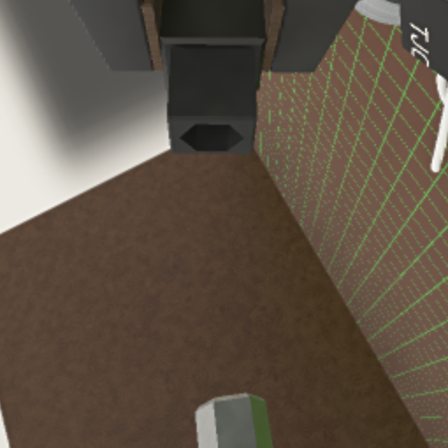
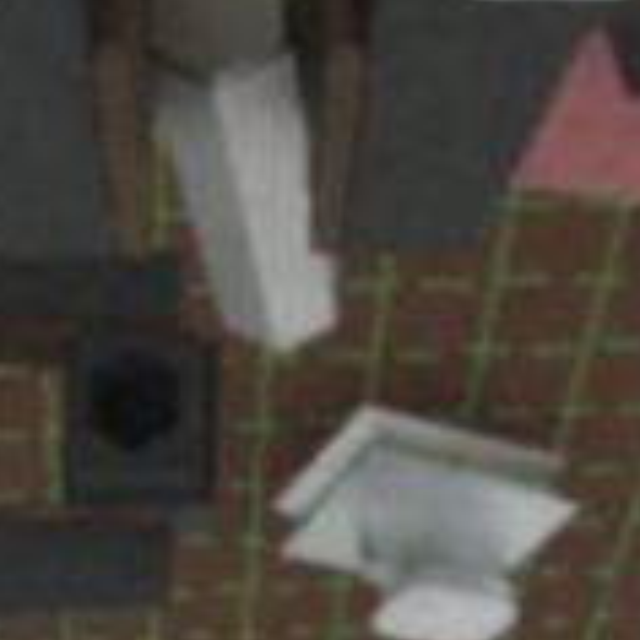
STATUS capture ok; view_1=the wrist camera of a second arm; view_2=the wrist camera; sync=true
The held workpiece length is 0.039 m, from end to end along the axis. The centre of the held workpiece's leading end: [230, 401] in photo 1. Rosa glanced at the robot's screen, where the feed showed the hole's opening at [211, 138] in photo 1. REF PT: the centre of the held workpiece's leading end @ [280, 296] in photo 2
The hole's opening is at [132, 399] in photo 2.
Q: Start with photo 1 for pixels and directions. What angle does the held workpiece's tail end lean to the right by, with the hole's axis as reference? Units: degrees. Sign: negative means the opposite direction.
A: 8
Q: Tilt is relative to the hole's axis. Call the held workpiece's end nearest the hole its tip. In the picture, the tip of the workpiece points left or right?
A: left
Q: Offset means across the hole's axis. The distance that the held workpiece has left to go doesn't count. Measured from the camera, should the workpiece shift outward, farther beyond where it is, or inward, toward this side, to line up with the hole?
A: Inward
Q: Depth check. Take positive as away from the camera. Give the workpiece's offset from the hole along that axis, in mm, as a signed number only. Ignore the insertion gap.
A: +11.4
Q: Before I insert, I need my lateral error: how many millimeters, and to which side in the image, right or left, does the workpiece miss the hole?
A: 2.2 mm, right
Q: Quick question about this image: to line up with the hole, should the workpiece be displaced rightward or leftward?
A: It should be displaced leftward.
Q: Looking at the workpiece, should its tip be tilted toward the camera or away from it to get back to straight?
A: toward
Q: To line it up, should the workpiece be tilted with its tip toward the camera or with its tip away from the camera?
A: Tilt it 6° with its tip toward the camera.
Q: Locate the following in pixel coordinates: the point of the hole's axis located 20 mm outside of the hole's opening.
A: [210, 301]
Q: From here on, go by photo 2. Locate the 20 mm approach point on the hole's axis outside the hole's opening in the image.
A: [115, 352]
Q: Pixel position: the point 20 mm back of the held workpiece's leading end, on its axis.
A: [252, 172]
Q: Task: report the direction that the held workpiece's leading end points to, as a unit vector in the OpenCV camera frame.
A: [0.08, 0.43, 0.90]
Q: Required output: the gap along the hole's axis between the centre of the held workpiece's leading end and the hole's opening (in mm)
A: 28.3
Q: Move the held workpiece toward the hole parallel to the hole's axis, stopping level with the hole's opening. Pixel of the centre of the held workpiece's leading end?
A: [274, 373]
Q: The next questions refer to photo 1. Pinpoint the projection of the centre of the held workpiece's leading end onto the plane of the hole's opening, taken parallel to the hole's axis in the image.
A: [228, 173]
